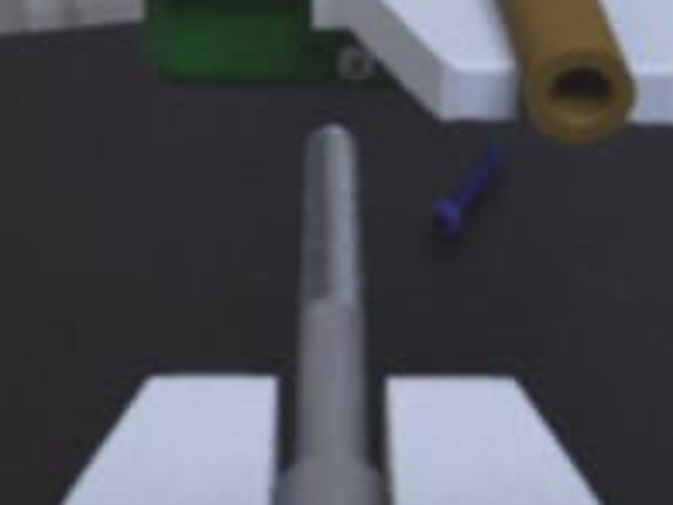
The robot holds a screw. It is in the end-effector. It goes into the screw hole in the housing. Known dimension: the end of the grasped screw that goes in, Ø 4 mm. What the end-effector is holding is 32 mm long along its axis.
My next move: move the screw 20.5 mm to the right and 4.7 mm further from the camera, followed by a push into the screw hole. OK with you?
No. Tilt the screw's rear end 3° further from the camera, pivoting on its tip. Then make that move, and slide it straight in.
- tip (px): [331, 148]
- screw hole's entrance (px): [581, 96]
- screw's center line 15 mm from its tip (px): [331, 301]
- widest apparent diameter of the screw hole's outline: 62 px
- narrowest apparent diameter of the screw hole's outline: 51 px
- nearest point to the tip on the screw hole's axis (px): [603, 160]
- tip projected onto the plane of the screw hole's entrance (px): [331, 85]
